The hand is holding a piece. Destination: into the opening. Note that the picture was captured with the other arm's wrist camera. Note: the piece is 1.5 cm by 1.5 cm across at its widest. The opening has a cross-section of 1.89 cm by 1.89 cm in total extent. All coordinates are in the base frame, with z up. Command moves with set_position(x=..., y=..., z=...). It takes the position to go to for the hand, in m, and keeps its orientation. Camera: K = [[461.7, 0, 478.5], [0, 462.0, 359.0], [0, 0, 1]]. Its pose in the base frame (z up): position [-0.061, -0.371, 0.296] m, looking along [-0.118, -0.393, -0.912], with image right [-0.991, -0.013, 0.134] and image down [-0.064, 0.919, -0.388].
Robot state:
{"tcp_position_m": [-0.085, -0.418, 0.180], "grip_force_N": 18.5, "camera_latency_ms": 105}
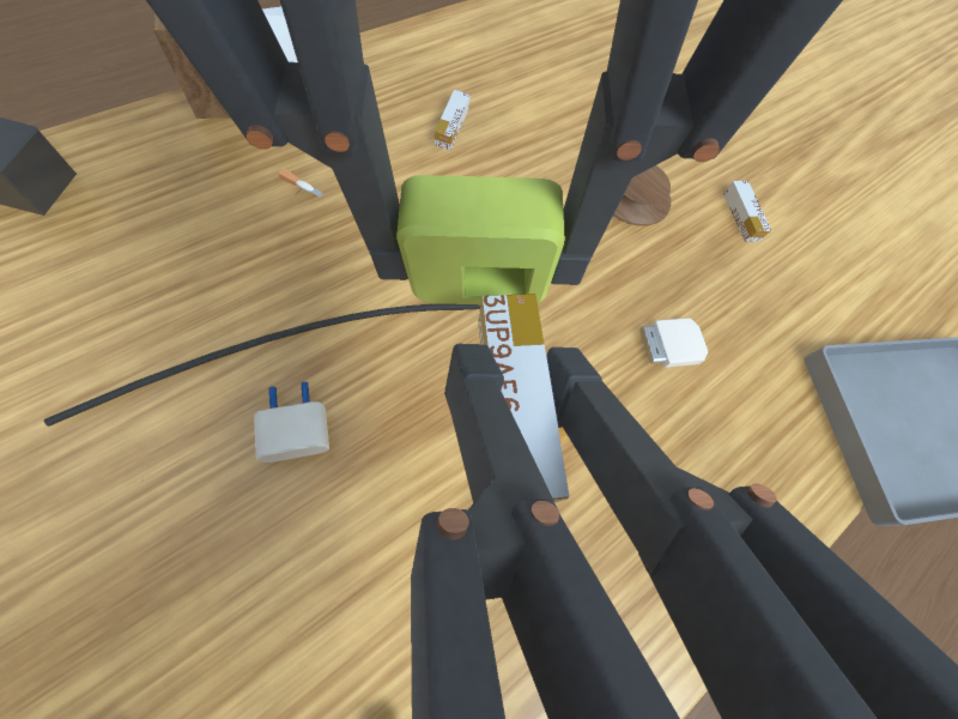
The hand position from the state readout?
[-0.085, -0.418, 0.180]
